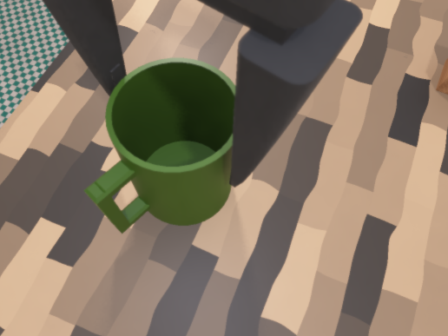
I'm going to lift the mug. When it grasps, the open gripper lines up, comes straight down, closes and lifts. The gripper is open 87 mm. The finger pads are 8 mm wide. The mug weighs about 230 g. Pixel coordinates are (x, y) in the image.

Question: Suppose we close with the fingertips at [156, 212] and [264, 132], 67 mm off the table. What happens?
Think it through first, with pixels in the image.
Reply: Way in: clear.
The fingers overlap it by 27 mm from their tips.
They meet a corner or a slope.
That's too steep for friction to hold.
Answer: It slips out as the fingers close.
